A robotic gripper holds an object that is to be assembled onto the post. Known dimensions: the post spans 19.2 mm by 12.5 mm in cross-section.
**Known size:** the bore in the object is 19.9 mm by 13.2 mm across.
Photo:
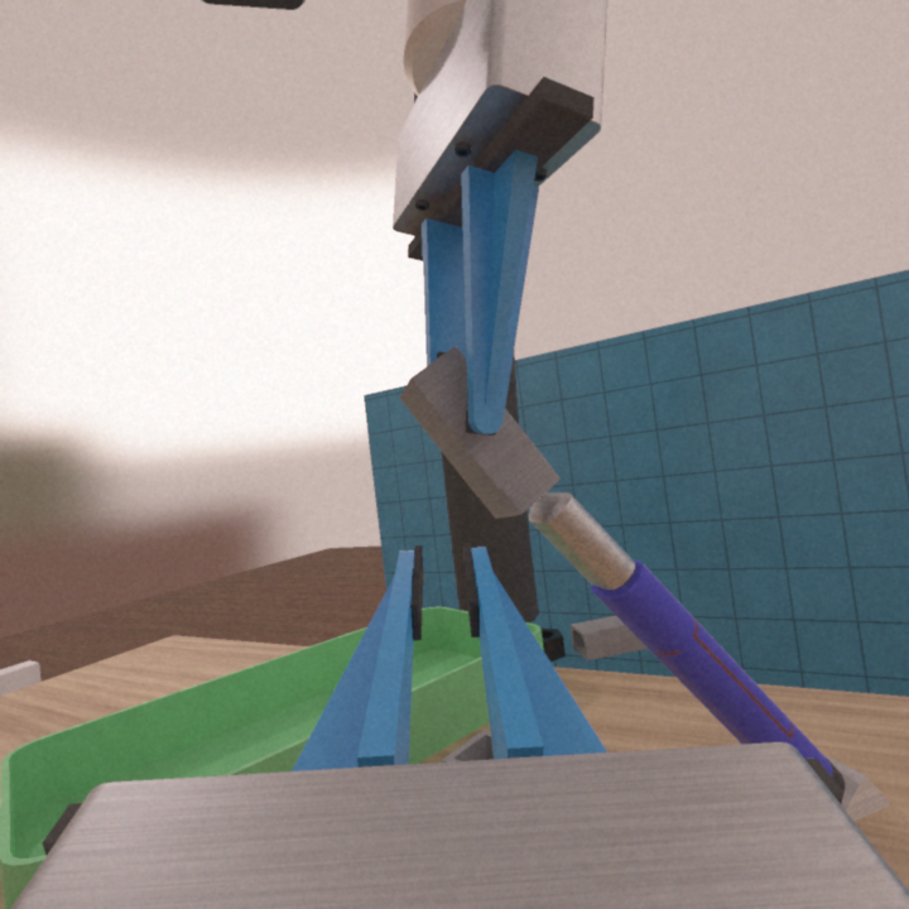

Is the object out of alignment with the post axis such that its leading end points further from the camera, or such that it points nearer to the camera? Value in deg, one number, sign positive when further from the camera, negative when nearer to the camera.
-8
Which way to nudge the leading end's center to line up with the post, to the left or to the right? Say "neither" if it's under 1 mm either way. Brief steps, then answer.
Leading end at [526, 500], post at [545, 503]
Gap along the axis ≈ 4.5 mm
Pushed straight on, it lands at [536, 510]
Its miss has a component of 11.0 px to the left
Scale that way ≈ 3.25 px/mm
Offset = 11.0 / 3.25 = 3.4 mm
=> Right
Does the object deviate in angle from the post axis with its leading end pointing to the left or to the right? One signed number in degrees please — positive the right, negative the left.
-6
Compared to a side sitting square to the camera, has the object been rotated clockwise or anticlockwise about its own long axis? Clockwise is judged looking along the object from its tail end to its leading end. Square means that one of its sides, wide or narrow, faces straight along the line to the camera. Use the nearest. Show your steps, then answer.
Across its leading end, its midline runs from [507, 517] to [545, 483]
Square to the camera, that would run from [505, 516] to [548, 483]
So it's rolled about 20° anticlockwise
=> Anticlockwise
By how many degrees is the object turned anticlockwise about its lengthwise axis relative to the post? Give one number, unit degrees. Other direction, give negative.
2
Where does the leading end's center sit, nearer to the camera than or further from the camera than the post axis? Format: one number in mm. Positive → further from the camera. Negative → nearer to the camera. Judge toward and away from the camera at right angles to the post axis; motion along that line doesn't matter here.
0.5
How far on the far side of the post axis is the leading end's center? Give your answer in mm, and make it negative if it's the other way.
0.5
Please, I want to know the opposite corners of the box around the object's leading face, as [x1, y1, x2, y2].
[495, 478, 562, 519]
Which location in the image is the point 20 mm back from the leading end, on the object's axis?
[486, 449]
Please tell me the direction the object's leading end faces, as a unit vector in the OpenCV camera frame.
[0.62, 0.78, 0.02]
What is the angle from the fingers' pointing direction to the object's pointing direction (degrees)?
42°
